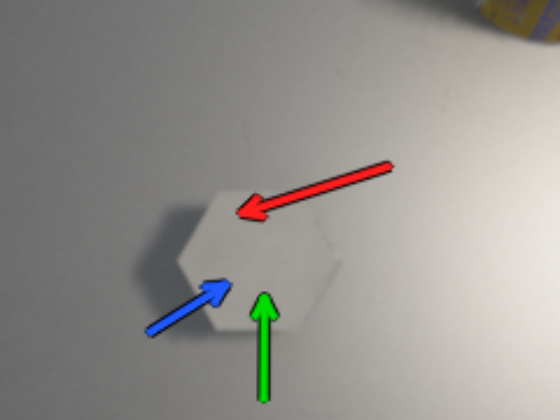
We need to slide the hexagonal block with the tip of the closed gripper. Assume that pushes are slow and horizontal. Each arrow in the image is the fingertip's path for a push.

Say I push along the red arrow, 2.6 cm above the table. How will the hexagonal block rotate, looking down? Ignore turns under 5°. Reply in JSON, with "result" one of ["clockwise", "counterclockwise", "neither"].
{"result": "counterclockwise"}
